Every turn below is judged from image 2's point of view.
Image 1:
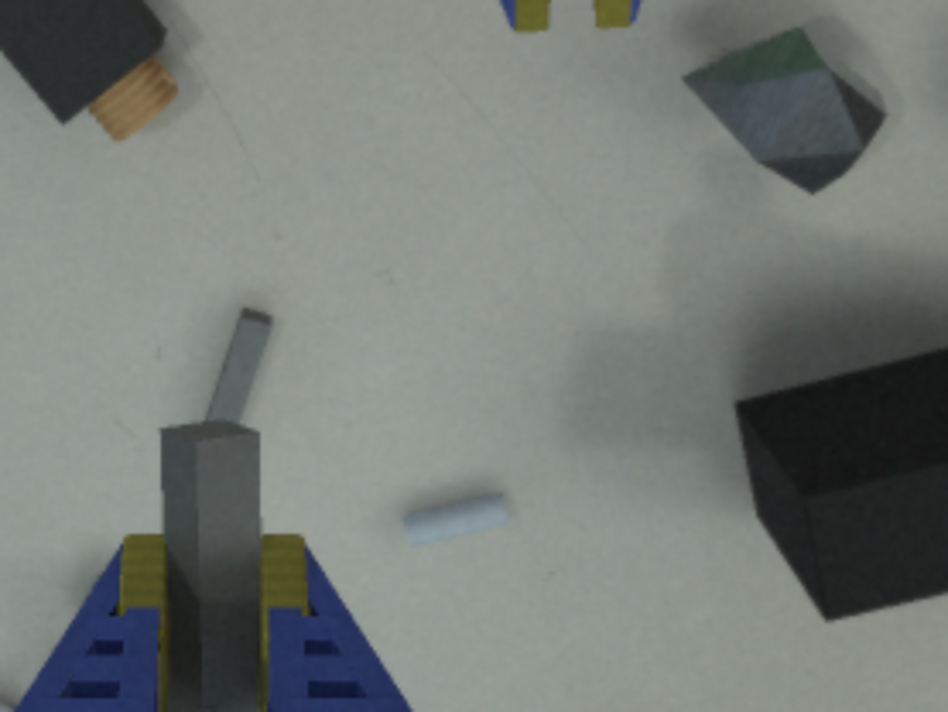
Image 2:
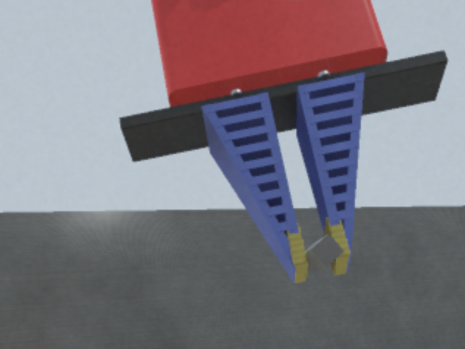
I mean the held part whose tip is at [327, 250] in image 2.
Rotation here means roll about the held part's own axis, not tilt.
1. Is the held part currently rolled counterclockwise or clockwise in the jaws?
counterclockwise

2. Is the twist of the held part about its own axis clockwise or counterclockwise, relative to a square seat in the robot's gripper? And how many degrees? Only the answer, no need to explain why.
counterclockwise, 31 degrees
